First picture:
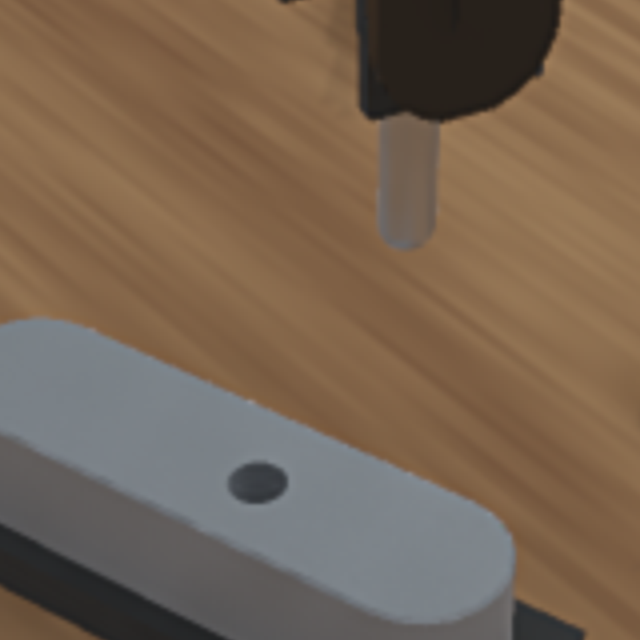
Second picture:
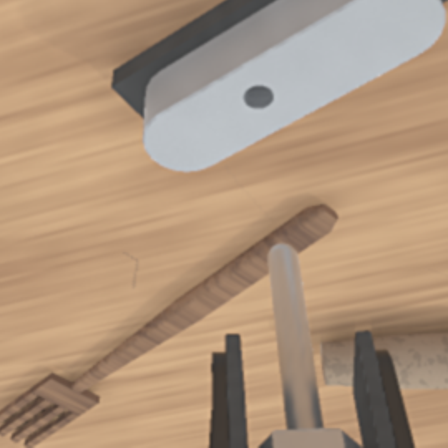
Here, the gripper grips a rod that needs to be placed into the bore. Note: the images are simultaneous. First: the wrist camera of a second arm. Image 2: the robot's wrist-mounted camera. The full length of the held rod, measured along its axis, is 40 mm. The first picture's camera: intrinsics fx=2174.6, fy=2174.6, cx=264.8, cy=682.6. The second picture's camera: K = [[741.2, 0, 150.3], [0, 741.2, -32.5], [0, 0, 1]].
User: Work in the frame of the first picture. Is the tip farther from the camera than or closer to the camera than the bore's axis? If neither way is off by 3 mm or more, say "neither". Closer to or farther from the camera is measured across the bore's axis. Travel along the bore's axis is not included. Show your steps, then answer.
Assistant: The first picture: tip at [405, 244], bore at [257, 482]
The second picture: tip at [281, 246], bore at [258, 97]
Let g be the gap along the axis, d the offset away from the first picture's camera, and s the offset to the right in the first picture
s ≈ 14.6 mm
In the first picture it looks 20.6 mm out along the axis: 0.73 g + 0.68 d - 0.03 s = 20.6
In the second picture it looks 0.7 mm across the axis (right is positive): 0.91 d - 0.42 s = 0.7
Solving: g = 21.8 mm, d = 7.5 mm
Answer: Farther
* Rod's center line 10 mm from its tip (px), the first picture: [408, 151]
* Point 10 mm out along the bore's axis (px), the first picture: [252, 403]
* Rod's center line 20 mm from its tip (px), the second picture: [295, 355]
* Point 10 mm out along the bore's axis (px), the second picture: [263, 133]
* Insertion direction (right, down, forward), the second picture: [0.04, -0.51, 0.86]
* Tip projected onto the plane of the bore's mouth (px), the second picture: [269, 158]
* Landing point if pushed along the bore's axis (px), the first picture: [405, 426]
